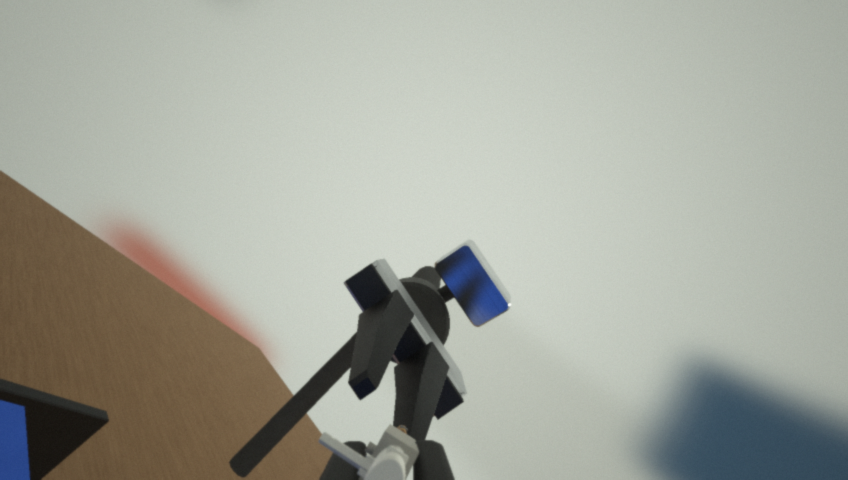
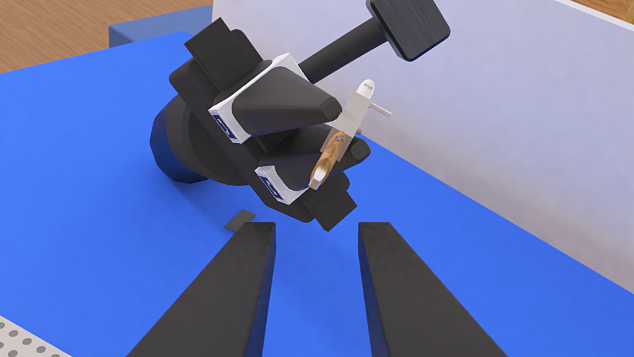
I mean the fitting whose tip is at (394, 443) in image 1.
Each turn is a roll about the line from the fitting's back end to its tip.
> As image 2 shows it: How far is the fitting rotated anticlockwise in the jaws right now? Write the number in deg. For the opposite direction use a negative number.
29
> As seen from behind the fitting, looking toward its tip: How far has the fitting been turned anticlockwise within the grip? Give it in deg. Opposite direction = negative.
-29
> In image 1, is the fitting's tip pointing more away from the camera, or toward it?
Away
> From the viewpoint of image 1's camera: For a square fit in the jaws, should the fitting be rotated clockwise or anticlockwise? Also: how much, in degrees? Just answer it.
Anticlockwise, 29°
